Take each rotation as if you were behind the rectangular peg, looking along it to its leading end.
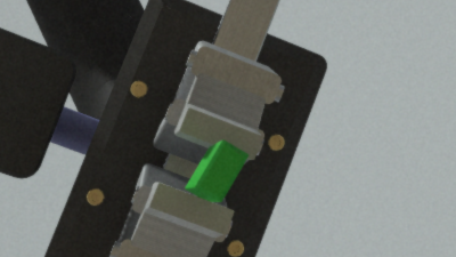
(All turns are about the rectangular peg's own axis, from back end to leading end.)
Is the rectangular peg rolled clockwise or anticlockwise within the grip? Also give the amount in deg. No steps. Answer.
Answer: anticlockwise, 9°
